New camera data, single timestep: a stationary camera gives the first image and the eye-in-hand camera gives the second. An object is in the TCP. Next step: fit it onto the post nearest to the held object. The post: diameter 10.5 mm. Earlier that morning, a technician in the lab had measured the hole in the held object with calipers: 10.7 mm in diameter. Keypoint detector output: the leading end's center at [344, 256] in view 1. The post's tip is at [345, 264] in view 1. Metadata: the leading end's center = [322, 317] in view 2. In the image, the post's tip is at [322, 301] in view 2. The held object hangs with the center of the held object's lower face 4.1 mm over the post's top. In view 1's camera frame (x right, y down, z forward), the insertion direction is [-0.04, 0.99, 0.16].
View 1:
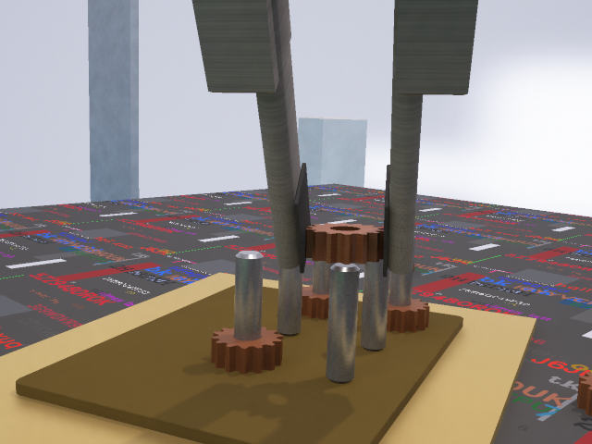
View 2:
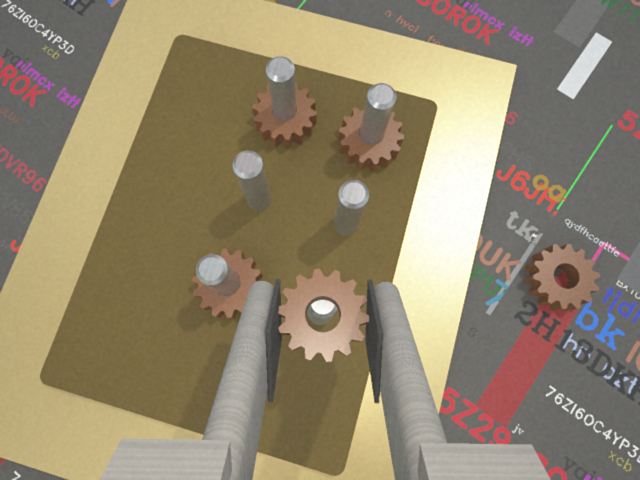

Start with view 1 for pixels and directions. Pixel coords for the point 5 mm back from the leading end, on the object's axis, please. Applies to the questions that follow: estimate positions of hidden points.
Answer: [344, 242]

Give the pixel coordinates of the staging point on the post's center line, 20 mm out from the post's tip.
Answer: [347, 209]

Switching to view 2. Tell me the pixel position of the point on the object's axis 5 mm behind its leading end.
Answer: [322, 315]

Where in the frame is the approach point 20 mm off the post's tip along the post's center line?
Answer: [324, 294]

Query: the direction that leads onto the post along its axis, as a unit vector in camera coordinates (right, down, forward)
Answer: [0.00, 0.23, 0.97]

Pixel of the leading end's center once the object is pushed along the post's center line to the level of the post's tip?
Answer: [322, 317]

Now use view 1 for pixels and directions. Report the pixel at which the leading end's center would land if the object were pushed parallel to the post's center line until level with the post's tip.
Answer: [343, 268]

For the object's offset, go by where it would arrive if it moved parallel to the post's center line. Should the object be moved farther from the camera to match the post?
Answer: Yes

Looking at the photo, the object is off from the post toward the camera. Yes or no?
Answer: Yes

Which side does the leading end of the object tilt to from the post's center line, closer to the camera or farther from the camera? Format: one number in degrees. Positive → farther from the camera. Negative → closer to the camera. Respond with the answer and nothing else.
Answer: -1.1

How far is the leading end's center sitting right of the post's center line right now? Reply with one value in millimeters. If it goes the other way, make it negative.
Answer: -0.5

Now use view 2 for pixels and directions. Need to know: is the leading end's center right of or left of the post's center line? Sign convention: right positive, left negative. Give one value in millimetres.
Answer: -0.2
